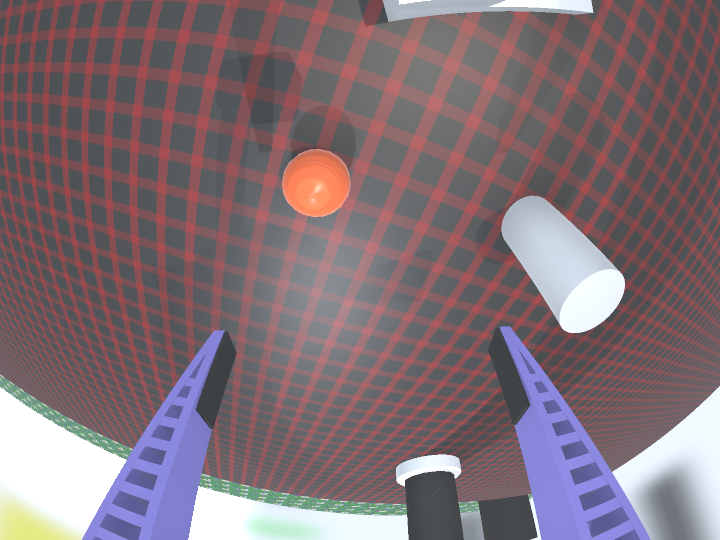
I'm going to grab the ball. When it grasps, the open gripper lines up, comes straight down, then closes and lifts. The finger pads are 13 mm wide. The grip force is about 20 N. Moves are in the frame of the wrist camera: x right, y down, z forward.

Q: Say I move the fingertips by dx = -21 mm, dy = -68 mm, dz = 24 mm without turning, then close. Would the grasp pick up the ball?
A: Yes

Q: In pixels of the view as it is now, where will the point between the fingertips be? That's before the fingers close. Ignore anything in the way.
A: [316, 182]

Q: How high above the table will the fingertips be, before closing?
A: 14 mm
